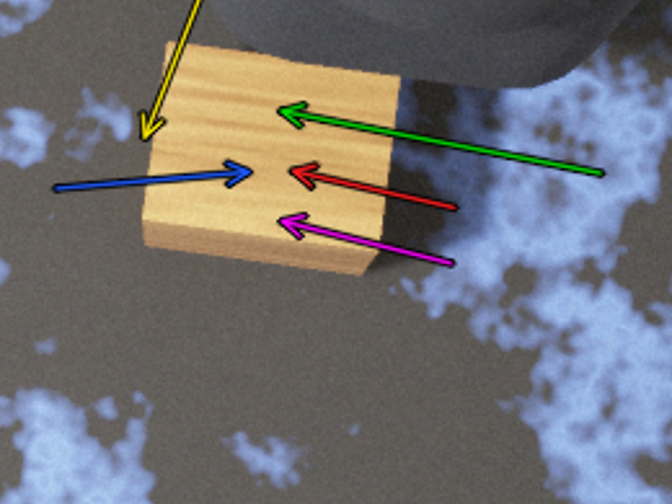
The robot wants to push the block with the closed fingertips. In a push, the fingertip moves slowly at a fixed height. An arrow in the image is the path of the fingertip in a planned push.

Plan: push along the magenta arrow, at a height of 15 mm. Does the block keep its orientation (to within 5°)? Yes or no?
No
